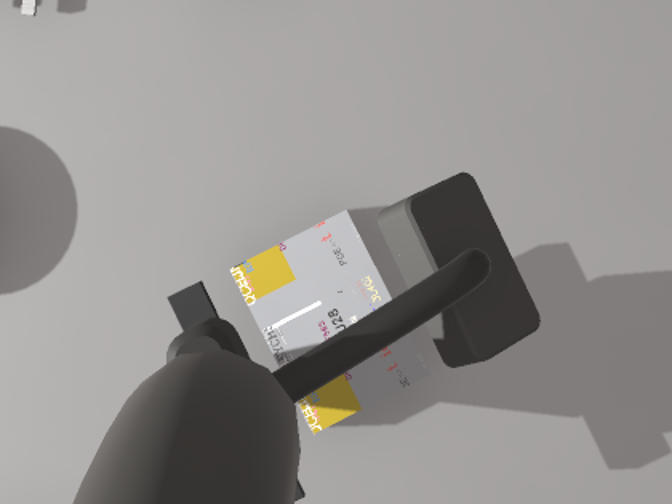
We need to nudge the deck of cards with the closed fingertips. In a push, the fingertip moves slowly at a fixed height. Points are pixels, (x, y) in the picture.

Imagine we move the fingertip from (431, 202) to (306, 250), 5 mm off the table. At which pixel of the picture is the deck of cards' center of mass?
(329, 320)

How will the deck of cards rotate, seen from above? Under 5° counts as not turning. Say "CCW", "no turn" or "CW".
CCW
